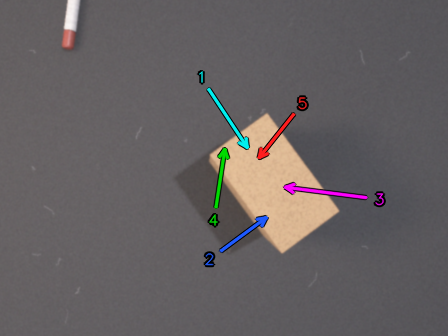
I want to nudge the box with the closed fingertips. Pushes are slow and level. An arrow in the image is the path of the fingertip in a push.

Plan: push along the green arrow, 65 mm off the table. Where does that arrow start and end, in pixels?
From (216, 206) to (224, 149)

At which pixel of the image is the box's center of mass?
(265, 182)

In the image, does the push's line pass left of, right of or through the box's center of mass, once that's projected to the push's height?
Left of it

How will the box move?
It slides, and turns clockwise by about 20° (seen from above).
